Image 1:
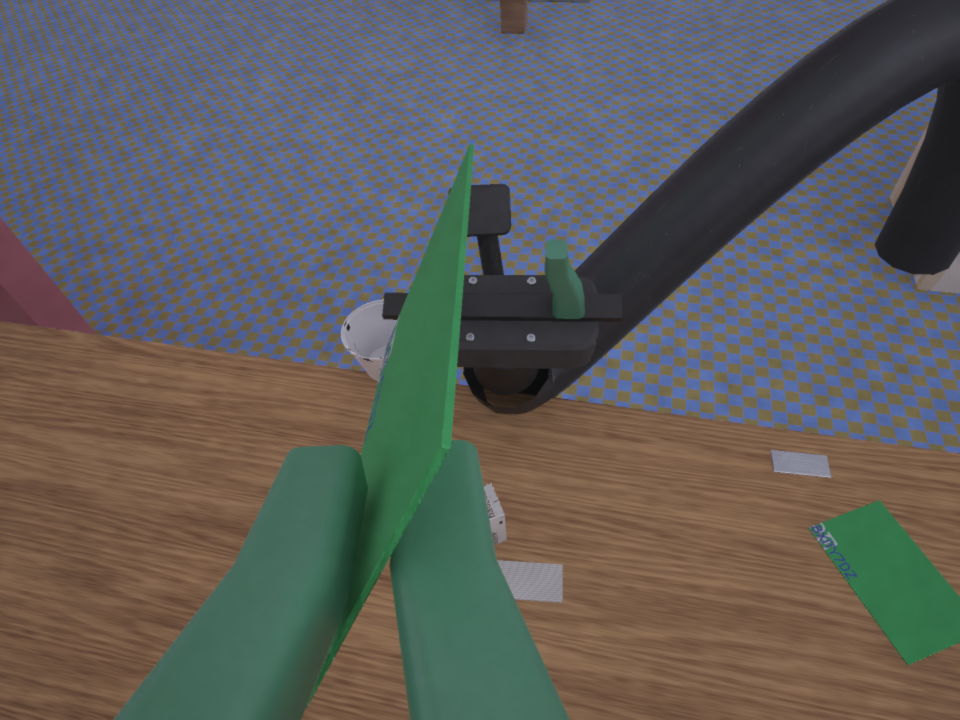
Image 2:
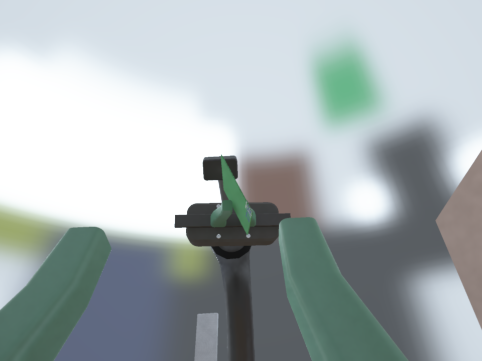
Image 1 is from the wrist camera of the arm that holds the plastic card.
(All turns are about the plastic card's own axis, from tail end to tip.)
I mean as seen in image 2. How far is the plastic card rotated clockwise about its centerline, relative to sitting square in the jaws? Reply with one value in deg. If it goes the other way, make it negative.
-26
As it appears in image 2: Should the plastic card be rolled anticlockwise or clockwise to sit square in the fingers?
Clockwise
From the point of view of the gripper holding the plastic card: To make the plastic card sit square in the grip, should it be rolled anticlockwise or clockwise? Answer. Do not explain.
Anticlockwise
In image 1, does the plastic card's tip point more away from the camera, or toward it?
Away
